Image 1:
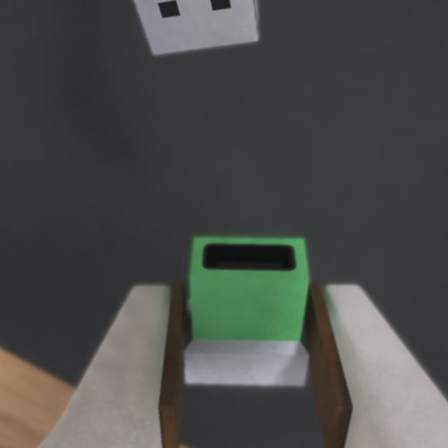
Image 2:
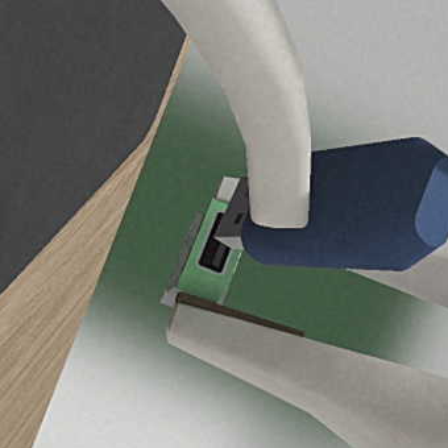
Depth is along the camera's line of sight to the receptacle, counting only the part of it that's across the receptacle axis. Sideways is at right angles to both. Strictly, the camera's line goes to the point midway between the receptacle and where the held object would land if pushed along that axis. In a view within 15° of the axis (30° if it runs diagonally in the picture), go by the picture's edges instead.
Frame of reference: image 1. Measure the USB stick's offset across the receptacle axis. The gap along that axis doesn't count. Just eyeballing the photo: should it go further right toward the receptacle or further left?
It should go further right.
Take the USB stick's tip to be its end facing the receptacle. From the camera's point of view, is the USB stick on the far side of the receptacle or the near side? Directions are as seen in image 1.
The far side
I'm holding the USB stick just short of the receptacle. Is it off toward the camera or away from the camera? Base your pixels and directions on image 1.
It's off away from the camera.
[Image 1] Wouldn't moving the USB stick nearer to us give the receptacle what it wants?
Yes
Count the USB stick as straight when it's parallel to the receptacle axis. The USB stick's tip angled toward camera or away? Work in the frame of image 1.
away
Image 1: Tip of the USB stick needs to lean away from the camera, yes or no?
No
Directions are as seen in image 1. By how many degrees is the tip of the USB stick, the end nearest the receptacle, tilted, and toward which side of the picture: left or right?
8.9° to the right
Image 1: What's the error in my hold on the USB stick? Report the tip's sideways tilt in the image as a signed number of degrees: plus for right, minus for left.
8.9°
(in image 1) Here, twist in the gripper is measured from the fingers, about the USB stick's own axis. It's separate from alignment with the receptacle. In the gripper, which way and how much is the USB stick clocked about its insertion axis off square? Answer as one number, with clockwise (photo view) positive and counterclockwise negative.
28.0°
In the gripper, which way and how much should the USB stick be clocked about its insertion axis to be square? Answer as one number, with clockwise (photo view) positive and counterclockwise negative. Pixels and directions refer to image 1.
-28.0°
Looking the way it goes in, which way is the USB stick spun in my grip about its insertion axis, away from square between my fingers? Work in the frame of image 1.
Clockwise
